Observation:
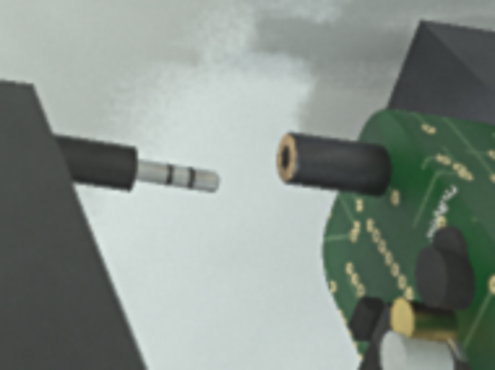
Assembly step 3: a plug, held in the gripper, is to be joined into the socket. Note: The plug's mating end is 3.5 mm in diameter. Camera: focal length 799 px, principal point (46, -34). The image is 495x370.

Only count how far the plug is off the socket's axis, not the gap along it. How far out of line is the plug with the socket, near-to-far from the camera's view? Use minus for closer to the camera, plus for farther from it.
+5.9 mm
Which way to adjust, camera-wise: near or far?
Near.
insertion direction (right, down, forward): [0.99, 0.15, 0.07]
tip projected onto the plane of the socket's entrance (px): (268, 189)
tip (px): (217, 182)
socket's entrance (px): (285, 157)
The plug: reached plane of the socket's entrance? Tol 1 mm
no
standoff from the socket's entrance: 8.6 mm
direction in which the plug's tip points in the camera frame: [0.98, 0.17, 0.08]
